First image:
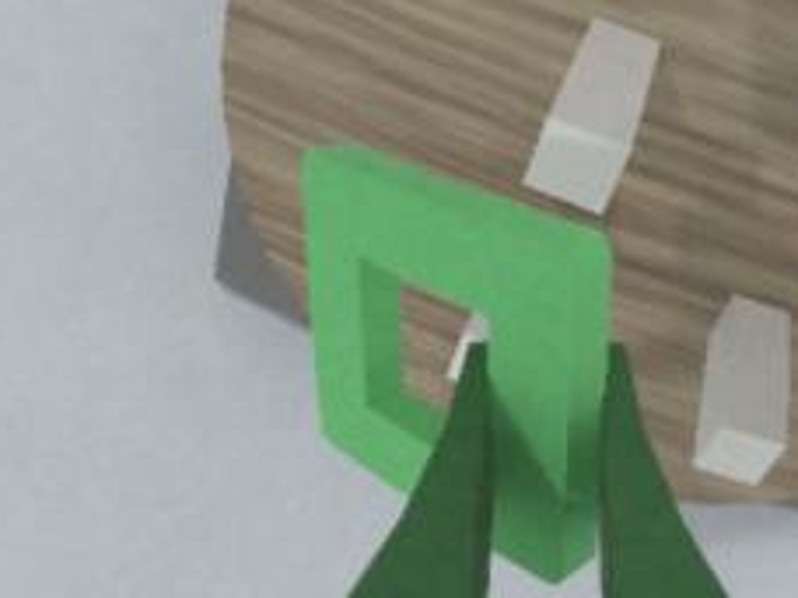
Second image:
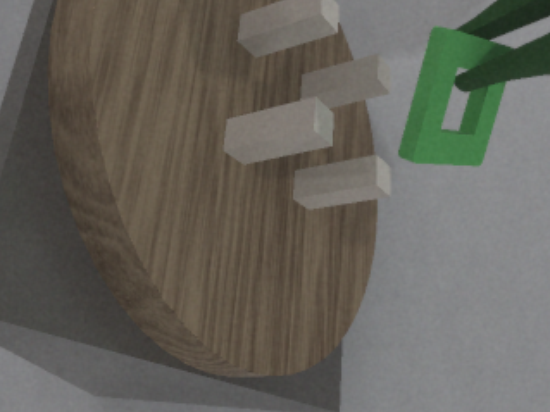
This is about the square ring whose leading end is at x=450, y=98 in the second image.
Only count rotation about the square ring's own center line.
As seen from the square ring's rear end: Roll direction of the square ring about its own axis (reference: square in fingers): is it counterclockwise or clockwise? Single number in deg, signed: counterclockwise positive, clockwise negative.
-2
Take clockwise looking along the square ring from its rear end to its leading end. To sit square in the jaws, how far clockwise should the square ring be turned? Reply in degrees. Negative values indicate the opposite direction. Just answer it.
-2
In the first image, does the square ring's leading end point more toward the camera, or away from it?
away
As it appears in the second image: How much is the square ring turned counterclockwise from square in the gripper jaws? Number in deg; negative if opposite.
-2
